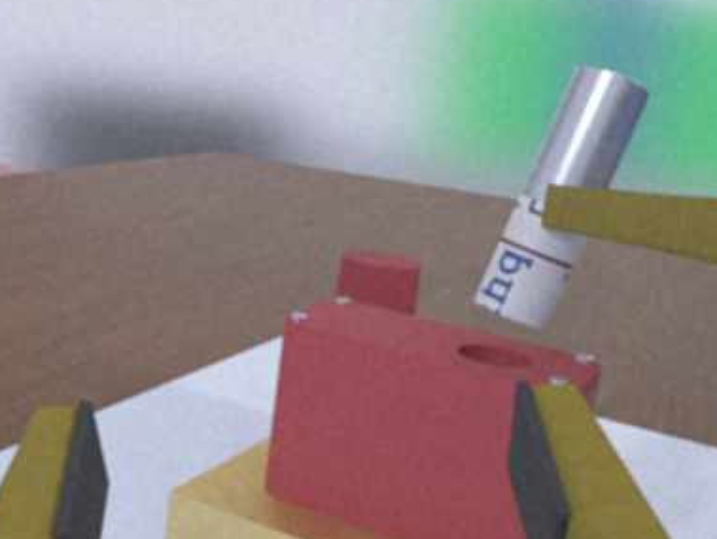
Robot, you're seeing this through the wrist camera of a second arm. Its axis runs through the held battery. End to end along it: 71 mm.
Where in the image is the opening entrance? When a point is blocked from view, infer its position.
(495, 355)
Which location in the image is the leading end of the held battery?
(508, 315)
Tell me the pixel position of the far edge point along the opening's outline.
(496, 346)
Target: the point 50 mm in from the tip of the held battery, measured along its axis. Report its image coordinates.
(583, 149)
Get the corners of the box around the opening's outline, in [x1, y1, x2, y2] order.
[457, 344, 533, 368]
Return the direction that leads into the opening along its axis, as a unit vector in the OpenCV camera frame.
[-0.11, 0.97, 0.23]
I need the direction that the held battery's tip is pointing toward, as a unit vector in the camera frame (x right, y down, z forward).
[-0.37, 0.92, 0.16]
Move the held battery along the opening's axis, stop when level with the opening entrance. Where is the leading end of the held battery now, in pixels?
(501, 355)
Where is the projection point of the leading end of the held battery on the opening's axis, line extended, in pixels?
(502, 315)
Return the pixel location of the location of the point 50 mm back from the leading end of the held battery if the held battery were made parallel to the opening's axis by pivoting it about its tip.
(539, 137)
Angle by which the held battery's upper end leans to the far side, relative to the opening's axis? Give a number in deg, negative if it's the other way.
8
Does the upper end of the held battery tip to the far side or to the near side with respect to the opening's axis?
Far side
